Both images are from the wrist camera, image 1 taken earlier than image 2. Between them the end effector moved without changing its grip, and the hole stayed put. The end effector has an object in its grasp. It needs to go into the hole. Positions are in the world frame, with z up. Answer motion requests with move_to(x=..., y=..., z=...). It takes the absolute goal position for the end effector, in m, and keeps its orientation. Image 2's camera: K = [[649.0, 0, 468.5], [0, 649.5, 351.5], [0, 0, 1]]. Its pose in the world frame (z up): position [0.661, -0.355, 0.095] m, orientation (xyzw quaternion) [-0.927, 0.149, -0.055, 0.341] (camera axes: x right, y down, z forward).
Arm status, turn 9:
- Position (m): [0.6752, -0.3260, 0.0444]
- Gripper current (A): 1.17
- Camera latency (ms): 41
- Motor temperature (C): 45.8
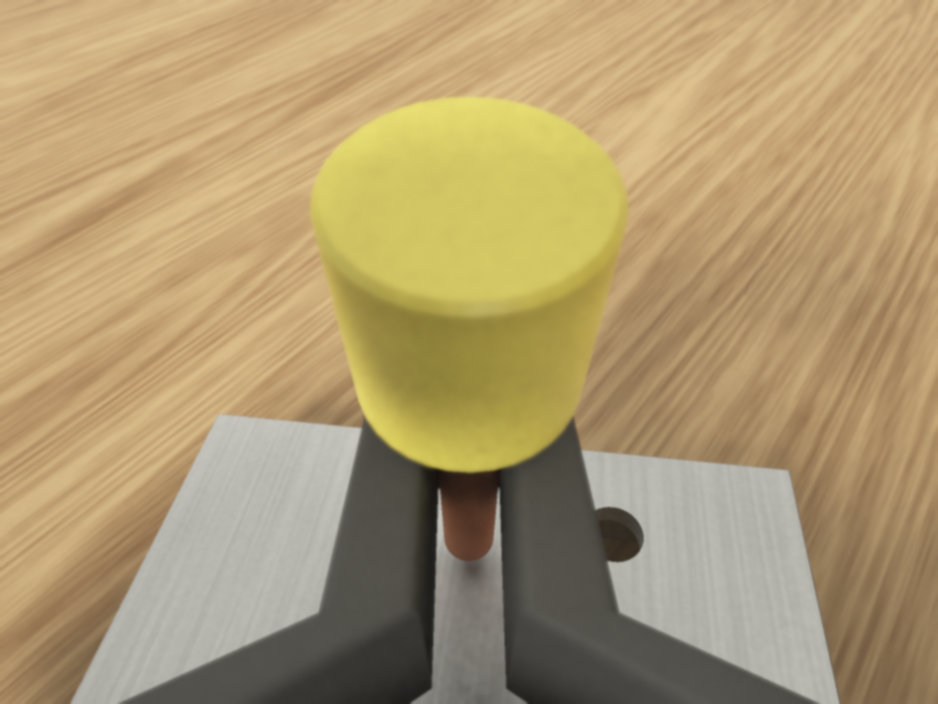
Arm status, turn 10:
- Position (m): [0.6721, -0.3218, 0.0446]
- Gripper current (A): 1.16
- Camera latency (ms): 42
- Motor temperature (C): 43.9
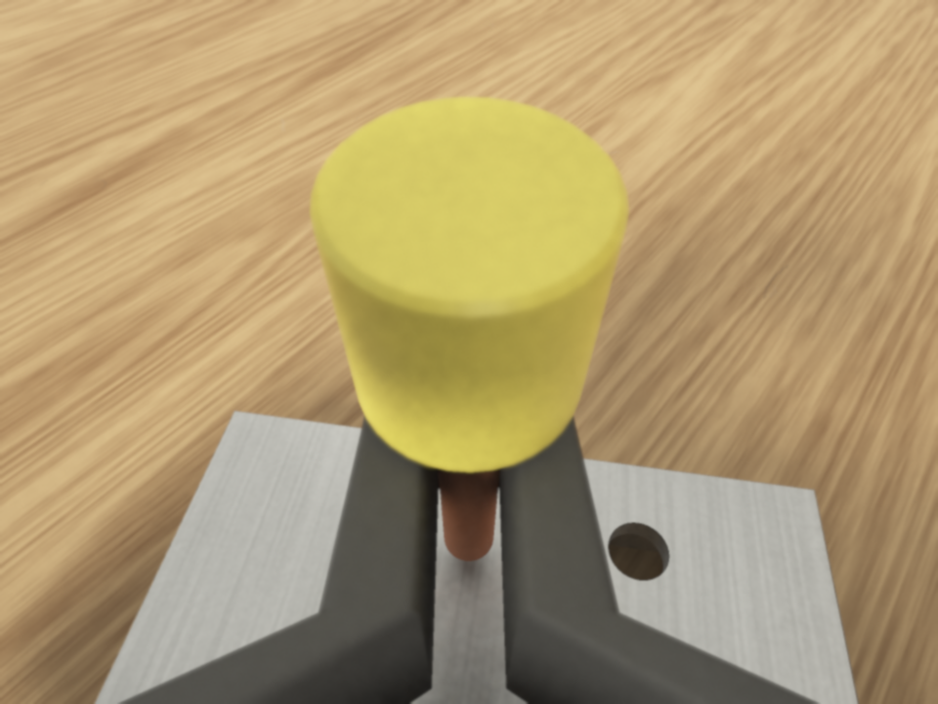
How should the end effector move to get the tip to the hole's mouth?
move_to(x=0.6924, y=-0.3288, z=0.0410)

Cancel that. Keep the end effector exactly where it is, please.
move_to(x=0.6721, y=-0.3218, z=0.0446)

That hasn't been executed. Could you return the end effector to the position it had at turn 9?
move_to(x=0.6752, y=-0.3260, z=0.0444)
